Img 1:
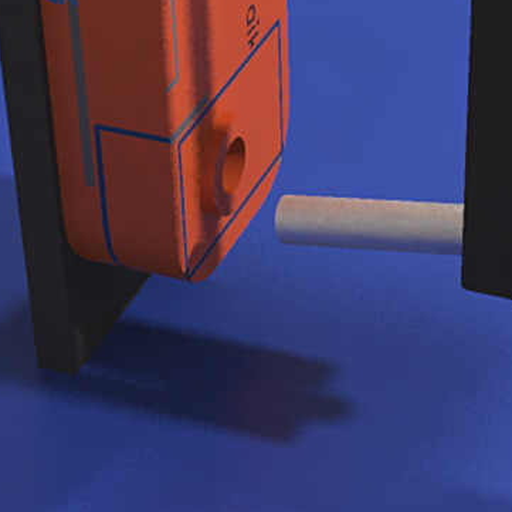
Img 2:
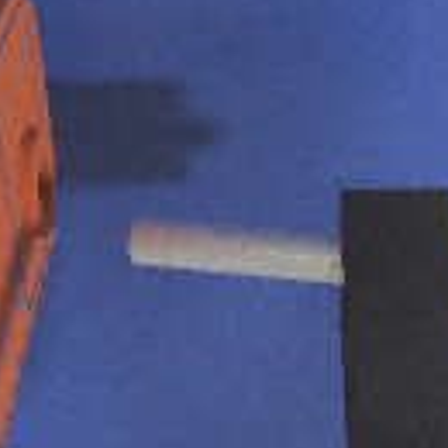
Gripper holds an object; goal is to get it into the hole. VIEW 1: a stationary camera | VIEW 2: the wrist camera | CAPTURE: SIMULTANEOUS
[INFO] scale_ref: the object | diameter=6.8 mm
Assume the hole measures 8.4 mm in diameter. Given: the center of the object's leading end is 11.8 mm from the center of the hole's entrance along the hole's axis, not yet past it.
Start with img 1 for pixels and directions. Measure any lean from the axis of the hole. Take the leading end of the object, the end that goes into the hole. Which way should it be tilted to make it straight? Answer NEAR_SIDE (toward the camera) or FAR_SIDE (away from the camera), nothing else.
NEAR_SIDE
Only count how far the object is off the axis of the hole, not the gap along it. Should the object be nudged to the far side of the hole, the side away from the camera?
Yes
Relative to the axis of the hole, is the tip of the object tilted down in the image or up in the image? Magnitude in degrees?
down, 7.6°
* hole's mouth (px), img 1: (234, 165)
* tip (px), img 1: (285, 219)
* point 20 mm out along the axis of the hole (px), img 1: (365, 191)
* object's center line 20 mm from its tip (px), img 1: (421, 227)
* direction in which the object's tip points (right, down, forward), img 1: [-0.90, -0.08, 0.43]
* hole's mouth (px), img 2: (44, 183)
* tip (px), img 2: (136, 239)
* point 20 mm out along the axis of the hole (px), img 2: (190, 181)
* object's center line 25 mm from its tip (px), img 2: (313, 256)
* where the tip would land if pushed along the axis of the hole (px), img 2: (54, 240)
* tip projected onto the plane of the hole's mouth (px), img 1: (206, 203)
